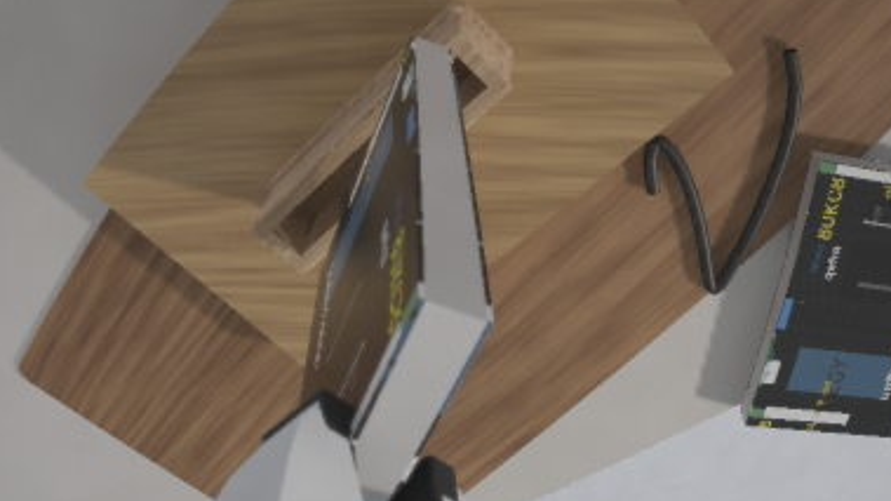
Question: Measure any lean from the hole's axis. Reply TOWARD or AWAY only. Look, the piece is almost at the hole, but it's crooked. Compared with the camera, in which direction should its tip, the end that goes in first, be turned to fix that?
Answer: AWAY
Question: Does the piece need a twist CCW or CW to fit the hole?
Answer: It needs a 24° twist CW.
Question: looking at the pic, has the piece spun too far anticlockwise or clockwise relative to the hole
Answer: anticlockwise
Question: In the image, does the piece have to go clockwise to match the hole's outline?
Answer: Yes.
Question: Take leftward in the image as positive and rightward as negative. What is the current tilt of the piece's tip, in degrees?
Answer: 5°
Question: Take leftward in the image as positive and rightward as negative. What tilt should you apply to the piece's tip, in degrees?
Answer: -5°
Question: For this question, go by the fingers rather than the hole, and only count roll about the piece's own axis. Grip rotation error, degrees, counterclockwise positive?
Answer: +24°
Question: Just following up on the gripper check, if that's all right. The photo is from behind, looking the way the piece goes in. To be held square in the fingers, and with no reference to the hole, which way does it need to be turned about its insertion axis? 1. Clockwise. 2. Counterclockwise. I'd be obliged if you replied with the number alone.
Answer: 1
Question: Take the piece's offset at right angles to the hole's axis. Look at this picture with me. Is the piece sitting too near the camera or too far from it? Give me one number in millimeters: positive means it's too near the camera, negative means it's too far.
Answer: +3 mm
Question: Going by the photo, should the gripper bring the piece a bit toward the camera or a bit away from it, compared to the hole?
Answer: A bit away from the camera, 3 mm.
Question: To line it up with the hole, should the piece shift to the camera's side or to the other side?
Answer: the other side
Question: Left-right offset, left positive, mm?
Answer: -3 mm
